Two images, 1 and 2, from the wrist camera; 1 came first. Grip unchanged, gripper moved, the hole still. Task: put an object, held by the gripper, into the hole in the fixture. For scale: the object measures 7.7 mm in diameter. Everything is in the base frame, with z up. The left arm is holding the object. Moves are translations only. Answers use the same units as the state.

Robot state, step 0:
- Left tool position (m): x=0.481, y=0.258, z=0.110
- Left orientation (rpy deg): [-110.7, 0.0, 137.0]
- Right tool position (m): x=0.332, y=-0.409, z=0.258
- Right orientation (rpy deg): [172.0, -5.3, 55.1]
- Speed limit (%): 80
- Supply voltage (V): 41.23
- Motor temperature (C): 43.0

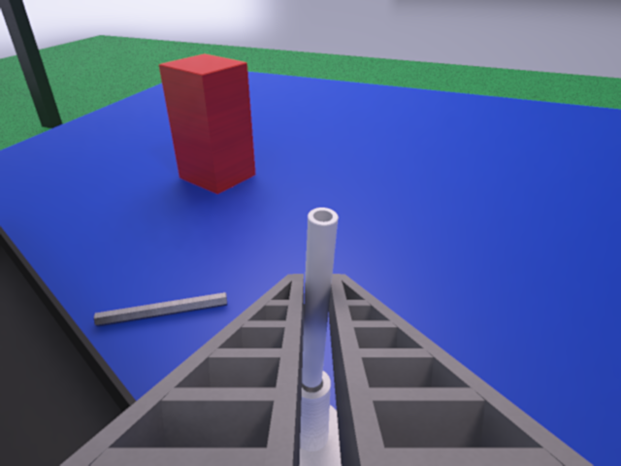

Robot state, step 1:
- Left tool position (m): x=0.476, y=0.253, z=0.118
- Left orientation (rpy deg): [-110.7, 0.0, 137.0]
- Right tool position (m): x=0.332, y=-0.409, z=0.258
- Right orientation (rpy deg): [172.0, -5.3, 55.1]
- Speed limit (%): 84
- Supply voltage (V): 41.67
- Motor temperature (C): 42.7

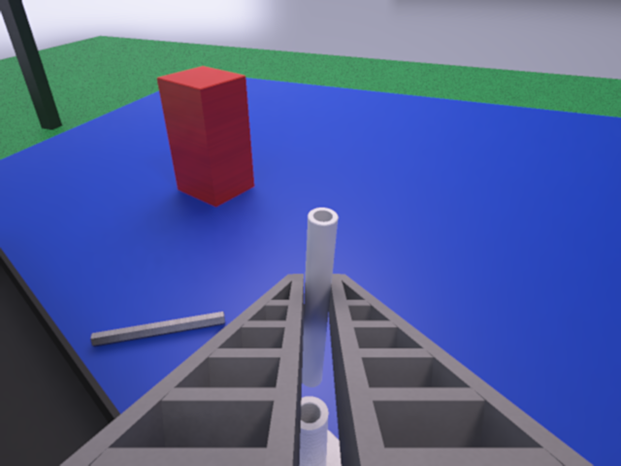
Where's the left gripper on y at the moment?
0.253
